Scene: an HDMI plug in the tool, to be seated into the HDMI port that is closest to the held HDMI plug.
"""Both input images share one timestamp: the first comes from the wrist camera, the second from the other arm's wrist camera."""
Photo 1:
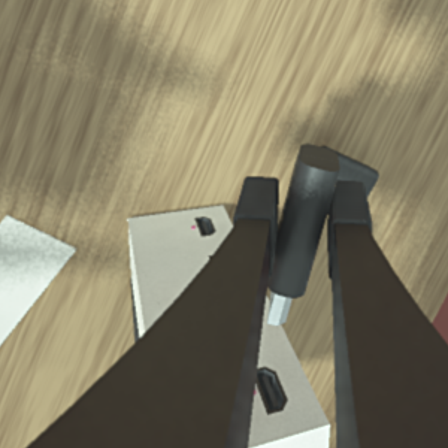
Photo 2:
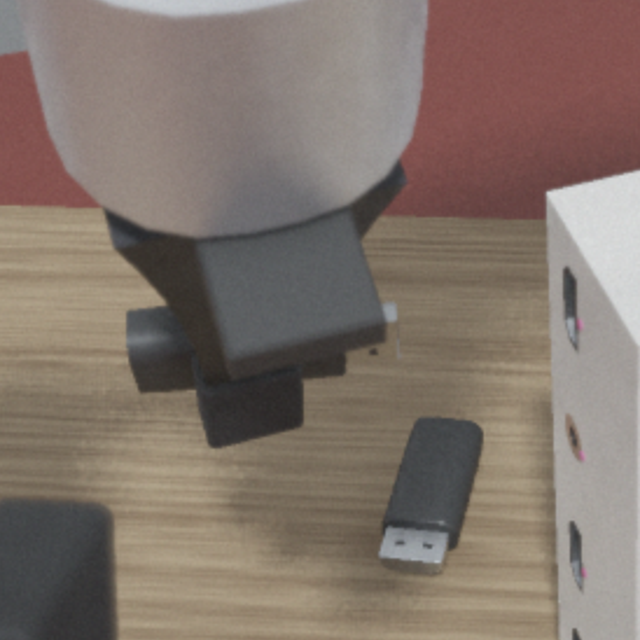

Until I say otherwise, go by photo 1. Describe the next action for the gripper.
Swing the HDMI plug's tail end 12° to the left and 4° toward the viewer, pivoting on its leading end. Turn it 22° anticlockwise, as seen from its tail end. Move the HDMI plug 1.3 mm to the left and 4.3 mm away from the viewer. Then guide it straight in.
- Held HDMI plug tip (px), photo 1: [277, 309]
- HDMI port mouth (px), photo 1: [270, 388]
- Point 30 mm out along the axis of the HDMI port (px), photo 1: [272, 297]
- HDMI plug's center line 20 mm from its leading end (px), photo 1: [296, 239]
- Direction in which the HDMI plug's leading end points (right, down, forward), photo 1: [-0.24, 0.94, 0.23]
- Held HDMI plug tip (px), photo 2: [397, 328]
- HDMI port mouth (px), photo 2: [570, 306]
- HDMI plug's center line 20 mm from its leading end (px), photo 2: [274, 339]
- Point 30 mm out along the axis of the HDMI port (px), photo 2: [399, 348]
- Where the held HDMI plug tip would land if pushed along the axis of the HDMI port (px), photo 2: [570, 286]
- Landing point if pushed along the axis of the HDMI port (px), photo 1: [274, 401]
